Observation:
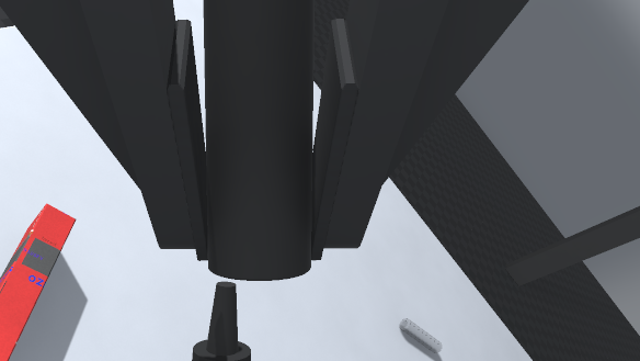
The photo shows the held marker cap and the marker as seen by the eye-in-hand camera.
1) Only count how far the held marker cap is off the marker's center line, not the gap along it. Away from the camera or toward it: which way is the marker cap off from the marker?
toward

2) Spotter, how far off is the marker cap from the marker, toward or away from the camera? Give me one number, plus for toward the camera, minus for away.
+9.9 mm

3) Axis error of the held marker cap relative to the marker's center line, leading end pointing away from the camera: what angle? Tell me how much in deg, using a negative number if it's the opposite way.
0

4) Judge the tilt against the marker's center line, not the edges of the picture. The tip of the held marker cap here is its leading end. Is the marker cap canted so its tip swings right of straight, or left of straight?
Right

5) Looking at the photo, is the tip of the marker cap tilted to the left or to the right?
To the right.

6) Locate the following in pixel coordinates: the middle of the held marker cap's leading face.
(259, 268)

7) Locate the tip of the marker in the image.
(226, 284)

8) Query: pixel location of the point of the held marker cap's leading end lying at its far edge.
(258, 257)

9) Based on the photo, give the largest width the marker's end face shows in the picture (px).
20 px

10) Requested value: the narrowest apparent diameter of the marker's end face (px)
5 px

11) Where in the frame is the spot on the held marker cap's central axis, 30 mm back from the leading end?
(258, 31)

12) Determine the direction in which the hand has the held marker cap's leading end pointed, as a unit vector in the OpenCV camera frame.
[0.00, 0.99, 0.15]

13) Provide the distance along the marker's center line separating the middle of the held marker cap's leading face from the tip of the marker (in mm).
5.1 mm

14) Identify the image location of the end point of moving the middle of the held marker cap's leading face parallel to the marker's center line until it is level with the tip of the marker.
(256, 305)
